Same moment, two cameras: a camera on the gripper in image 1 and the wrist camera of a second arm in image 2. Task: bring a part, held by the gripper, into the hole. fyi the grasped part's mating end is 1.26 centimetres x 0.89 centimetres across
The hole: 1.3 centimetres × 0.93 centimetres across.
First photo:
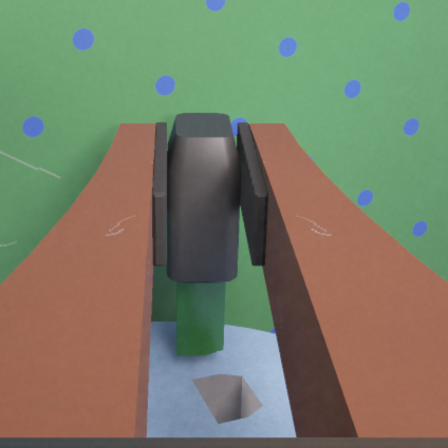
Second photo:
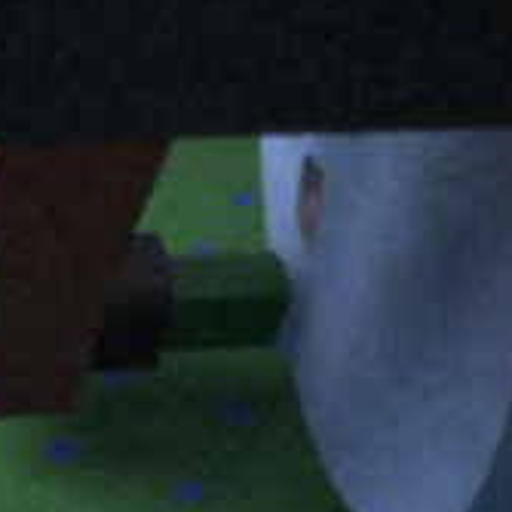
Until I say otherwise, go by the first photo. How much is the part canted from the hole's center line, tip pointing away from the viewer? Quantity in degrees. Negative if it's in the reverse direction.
0

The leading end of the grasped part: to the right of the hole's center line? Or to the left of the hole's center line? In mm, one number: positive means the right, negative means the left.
-5.7

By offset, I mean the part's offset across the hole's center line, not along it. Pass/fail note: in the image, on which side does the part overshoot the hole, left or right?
Left

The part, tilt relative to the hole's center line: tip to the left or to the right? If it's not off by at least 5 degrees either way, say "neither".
neither

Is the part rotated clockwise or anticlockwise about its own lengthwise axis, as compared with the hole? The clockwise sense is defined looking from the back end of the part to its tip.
Clockwise

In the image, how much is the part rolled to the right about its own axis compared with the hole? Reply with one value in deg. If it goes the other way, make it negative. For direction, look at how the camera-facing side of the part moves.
-19

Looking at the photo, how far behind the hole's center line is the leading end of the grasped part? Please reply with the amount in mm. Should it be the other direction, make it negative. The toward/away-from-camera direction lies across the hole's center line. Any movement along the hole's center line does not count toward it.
+14.1

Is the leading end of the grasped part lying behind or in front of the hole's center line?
Behind
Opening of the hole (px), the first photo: (228, 395)
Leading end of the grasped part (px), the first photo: (199, 337)
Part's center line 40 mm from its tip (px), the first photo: (203, 143)
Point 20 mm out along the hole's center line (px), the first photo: (231, 297)
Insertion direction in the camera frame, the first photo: [0.00, 0.93, 0.36]
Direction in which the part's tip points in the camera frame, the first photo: [0.00, 0.93, 0.36]
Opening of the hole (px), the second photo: (308, 201)
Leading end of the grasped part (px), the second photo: (277, 294)
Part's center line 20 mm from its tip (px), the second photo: (136, 301)
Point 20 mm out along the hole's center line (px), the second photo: (164, 207)
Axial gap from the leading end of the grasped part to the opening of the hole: 2.6 mm
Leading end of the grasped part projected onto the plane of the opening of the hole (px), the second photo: (295, 293)
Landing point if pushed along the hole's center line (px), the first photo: (199, 349)

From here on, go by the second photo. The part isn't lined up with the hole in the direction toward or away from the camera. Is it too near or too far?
Too far

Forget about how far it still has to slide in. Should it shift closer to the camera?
Yes
